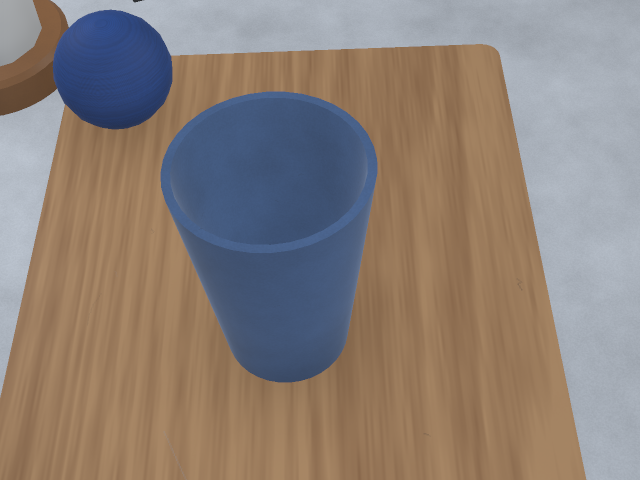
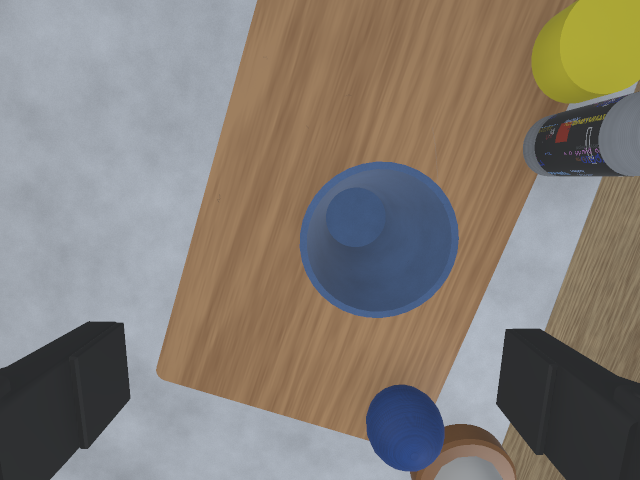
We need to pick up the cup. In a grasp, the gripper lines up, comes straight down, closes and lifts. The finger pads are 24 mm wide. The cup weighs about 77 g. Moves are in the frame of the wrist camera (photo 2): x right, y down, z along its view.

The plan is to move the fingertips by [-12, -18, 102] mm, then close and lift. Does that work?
No.
